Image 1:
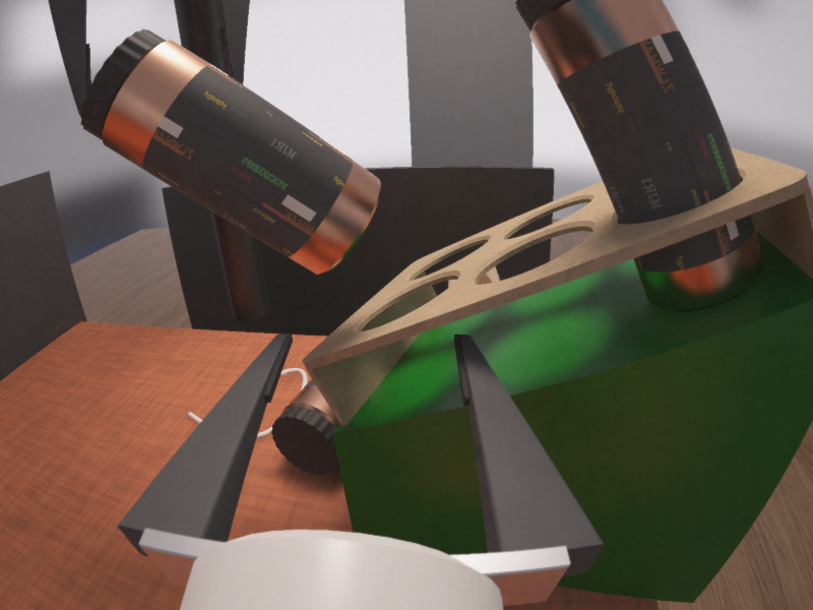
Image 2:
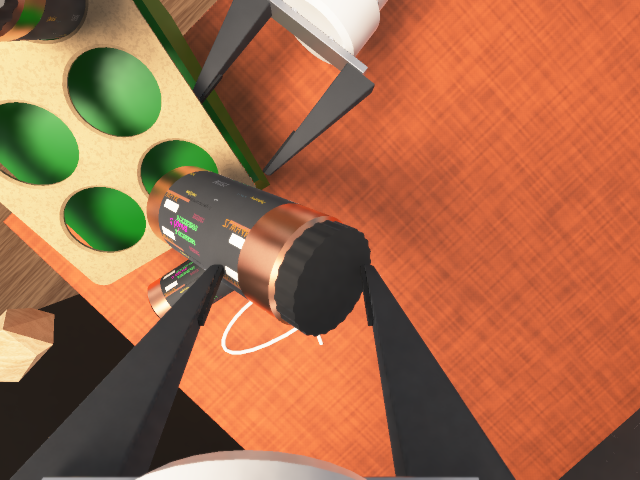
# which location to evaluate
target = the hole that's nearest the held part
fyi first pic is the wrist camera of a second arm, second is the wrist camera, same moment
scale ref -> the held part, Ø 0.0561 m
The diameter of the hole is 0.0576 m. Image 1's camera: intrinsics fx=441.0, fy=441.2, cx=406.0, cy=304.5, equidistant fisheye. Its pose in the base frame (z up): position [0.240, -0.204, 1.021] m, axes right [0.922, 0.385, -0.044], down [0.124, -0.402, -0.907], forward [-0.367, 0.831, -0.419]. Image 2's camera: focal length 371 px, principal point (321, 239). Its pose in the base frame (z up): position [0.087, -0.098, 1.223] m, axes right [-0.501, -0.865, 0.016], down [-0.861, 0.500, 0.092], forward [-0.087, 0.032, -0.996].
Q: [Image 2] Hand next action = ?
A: Swing the held part's tail end 30 degrees left and 13 degrees away from the camera, pivoting on its leading end. Move the held part 7.7 mm left and 2.3 mm towards the camera. Then slide it straight in.
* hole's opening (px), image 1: (405, 299)
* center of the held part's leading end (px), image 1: (347, 226)
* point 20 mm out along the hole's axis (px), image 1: (386, 264)
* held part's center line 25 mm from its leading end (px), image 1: (306, 199)
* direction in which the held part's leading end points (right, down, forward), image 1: [0.75, 0.47, 0.47]
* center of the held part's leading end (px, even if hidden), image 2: (186, 206)
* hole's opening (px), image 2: (180, 177)
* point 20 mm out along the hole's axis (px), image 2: (178, 187)
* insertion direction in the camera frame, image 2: [-0.24, -0.48, 0.84]
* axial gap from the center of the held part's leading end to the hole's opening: 46.0 mm
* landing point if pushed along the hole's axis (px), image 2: (190, 182)
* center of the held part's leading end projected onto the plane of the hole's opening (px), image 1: (391, 307)
